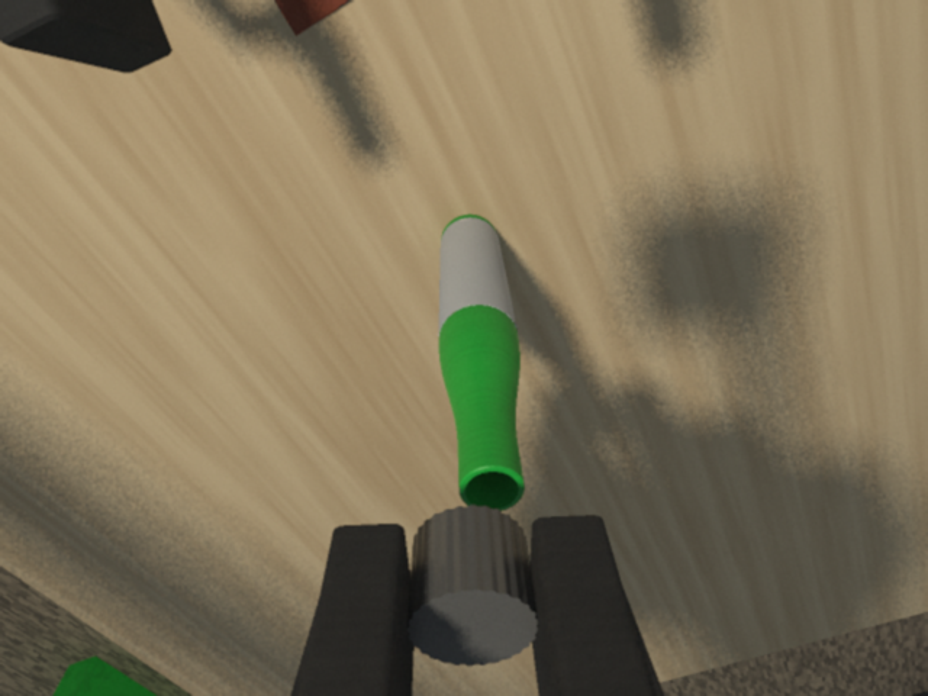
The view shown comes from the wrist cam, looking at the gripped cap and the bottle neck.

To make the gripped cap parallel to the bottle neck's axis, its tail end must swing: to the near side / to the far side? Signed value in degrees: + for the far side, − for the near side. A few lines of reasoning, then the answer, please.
If it were straight, the gripped cap would be seen about 51° from end-on
It's seen about 51° from end-on
Its tail end leans 51 - 51 = 0°
So: 0
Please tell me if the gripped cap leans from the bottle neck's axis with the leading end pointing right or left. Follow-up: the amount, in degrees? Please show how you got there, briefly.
Leading end at [469, 545]
10 mm back along its center line: [471, 600]
If it were straight, that would be at [471, 600]
The difference has a component of 0.0 px left
At about 6.75 px/mm, that's 0.0 / 6.75 = 0.0 mm
Its tail end leans asin(0.0 / 10) = 0° that way
So: 0 degrees
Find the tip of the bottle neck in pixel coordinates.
[491, 491]
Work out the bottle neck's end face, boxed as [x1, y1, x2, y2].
[458, 466, 524, 513]
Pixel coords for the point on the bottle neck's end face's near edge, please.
[490, 466]
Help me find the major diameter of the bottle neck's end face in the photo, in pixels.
66 px
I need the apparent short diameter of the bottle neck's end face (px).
47 px
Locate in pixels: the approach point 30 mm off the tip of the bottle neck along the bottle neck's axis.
[506, 655]
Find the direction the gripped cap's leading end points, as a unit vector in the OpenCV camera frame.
[-0.03, -0.54, 0.84]
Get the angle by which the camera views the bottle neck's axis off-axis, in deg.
47 degrees
